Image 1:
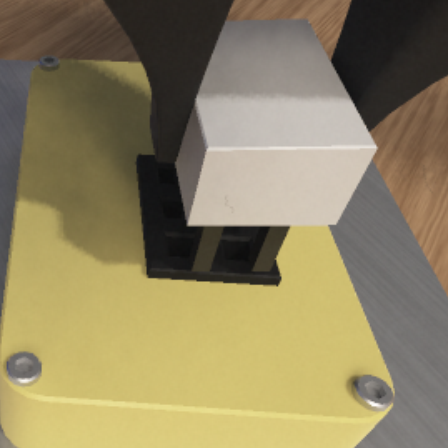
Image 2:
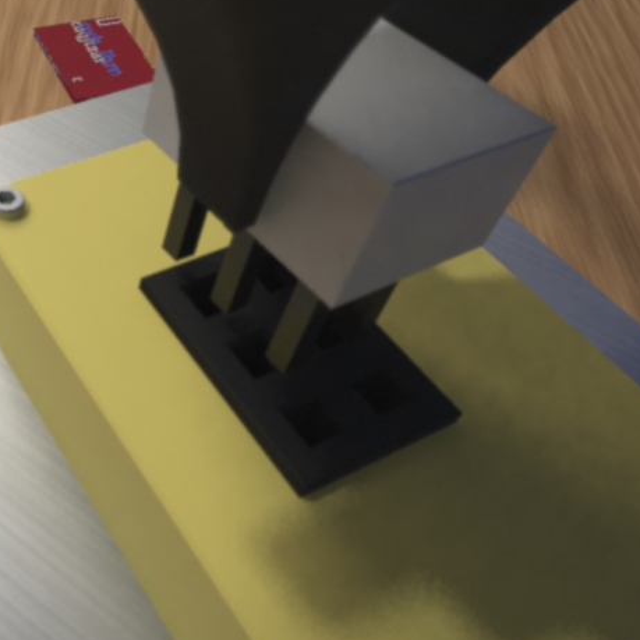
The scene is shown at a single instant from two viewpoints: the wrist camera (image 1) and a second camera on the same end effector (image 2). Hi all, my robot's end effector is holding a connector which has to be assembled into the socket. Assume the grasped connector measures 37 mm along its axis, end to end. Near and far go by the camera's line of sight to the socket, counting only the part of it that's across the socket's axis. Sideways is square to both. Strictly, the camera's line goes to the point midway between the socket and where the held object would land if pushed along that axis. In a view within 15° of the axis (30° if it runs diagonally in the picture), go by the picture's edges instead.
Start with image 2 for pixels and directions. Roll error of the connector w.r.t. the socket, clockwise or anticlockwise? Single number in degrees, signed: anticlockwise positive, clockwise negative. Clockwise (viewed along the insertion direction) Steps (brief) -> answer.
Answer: Across its leading end, its midline runs from (202, 233) to (326, 355)
Matched to the socket, that would run from (204, 232) to (323, 356)
So it's rolled about 2° anticlockwise
=> 2

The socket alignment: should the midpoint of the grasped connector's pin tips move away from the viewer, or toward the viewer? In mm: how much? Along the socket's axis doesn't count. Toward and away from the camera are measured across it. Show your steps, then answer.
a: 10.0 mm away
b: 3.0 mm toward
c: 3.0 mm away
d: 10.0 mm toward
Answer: Image 2: leading end at (260, 290), socket at (293, 340)
Image 1: leading end at (218, 221), socket at (202, 208)
Let g be the gap along the axis, d the offset away from image 2's camera, and s the offset to the right in image 2
s ≈ -7.2 mm
In image 2 it looks 4.5 mm out along the axis: 0.67 g + 0.74 d + 0.03 s = 4.5
In image 1 it looks -1.6 mm out along the axis: 0.76 g - 0.52 d + 0.39 s = -1.6
Solving: g = 3.7 mm, d = 3.0 mm
=> b

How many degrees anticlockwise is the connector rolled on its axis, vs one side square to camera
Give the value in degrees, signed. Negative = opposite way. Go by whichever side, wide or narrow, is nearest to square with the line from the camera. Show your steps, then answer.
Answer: Across its leading end, its midline runs from (202, 233) to (326, 355)
Square to the camera, that would run from (170, 257) to (355, 324)
So it's rolled about 35° clockwise
=> -35

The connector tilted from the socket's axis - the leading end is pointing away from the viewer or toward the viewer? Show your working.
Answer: If it were straight, the connector would be seen about 44° from end-on
It's seen about 49° from end-on
Its tail end leans 49 - 44 = 5° away from the viewer, so its leading end points toward the viewer
=> Toward
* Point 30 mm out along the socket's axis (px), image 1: (239, 96)
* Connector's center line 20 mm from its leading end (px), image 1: (240, 151)
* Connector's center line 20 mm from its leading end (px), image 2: (304, 181)
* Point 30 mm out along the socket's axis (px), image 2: (372, 187)
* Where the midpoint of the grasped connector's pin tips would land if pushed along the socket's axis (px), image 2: (253, 306)
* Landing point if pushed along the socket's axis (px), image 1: (214, 232)
